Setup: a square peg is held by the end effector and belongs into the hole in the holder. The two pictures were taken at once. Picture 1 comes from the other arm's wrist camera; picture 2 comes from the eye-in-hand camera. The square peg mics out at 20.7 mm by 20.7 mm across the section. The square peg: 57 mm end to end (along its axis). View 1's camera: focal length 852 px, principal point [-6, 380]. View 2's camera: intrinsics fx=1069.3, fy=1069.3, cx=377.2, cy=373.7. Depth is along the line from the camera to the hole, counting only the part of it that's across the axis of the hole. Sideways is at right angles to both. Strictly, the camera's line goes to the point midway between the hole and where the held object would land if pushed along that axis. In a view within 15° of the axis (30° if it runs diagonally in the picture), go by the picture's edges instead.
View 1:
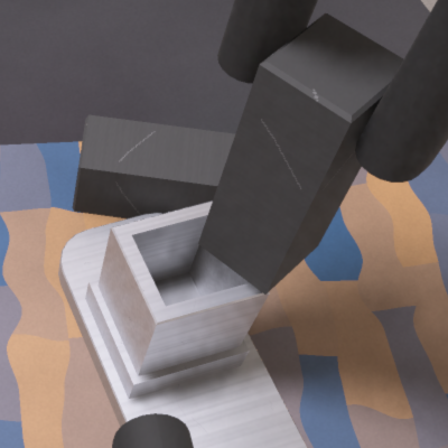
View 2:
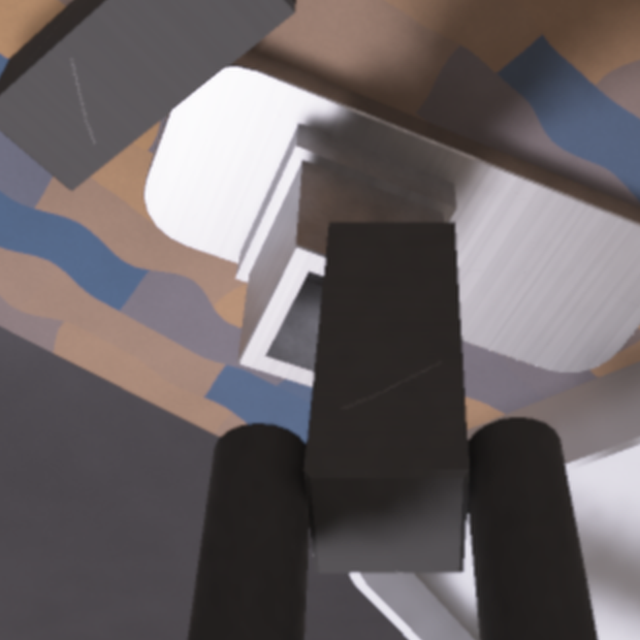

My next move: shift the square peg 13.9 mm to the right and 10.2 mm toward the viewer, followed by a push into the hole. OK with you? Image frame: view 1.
Not yet. That move goes the wrong way. Turn the square peg 26° clockwise, as seen from its back end. Move the square peg 13.9 mm to the left and 10.2 mm toward the viewer. Then guide it straight in.
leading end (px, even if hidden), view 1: [257, 247]
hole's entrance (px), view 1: [189, 258]
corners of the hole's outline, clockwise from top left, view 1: [131, 235], [211, 213], [248, 283], [165, 306]
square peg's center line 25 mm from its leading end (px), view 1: [287, 177]
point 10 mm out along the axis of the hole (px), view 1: [198, 234]
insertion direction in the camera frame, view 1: [-0.01, 0.44, 0.90]
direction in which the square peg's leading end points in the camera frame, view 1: [0.00, 0.47, 0.88]
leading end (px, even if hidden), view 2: [392, 270]
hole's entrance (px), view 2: [341, 333]
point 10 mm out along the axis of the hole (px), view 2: [340, 371]
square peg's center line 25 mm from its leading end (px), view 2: [390, 367]
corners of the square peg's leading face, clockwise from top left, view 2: [334, 223], [450, 223], [447, 314], [339, 314]
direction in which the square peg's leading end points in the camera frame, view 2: [0.02, -0.67, 0.74]
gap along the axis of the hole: 0.6 mm
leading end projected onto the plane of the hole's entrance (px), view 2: [392, 268]
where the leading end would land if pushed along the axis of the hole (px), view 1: [256, 248]

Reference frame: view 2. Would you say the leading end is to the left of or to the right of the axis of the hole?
right

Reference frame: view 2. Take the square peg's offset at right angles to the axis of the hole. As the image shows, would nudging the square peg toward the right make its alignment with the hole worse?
Yes
